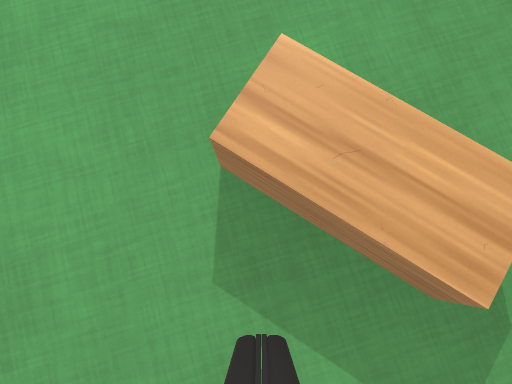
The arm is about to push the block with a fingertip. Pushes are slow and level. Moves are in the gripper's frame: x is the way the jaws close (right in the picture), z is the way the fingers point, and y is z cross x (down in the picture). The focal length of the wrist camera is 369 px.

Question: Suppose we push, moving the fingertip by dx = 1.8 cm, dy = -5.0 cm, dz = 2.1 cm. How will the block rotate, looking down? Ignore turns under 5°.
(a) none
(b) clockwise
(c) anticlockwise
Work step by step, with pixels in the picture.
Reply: The push goes from [261, 341] to [317, 155].
In the picture, it goes mostly up.
The center of mass is at [361, 173].
The push's line passes left of the center of mass.
Pushing up, left of the center of mass, turns it clockwise.
Answer: b

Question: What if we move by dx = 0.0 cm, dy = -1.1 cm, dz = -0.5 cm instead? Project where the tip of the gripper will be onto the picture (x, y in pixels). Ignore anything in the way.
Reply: [261, 315]

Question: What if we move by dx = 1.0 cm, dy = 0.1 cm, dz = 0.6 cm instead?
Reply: [293, 332]
